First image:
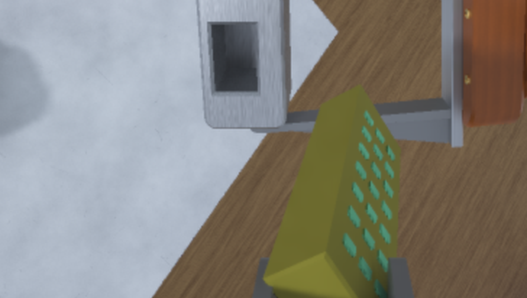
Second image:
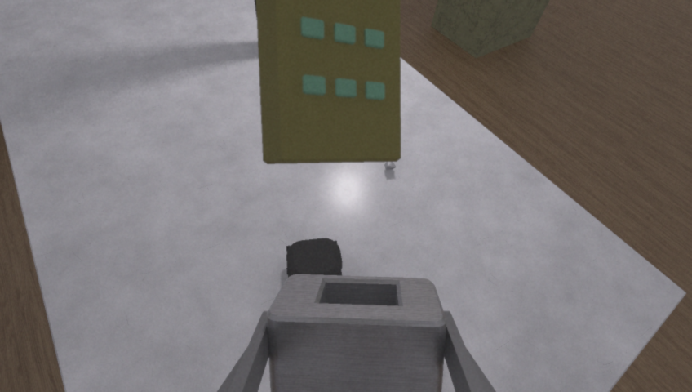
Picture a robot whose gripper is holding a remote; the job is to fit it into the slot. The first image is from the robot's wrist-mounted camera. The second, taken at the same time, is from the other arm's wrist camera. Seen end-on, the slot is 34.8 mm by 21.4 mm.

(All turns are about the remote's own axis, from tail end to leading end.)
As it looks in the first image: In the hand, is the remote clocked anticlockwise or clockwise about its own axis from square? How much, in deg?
31° anticlockwise

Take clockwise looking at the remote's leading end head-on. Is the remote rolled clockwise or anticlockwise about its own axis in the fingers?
Clockwise

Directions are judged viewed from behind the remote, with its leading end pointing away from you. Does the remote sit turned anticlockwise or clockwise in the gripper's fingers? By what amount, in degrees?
31° anticlockwise

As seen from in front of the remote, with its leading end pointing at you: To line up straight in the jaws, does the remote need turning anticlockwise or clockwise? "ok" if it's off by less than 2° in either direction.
Anticlockwise
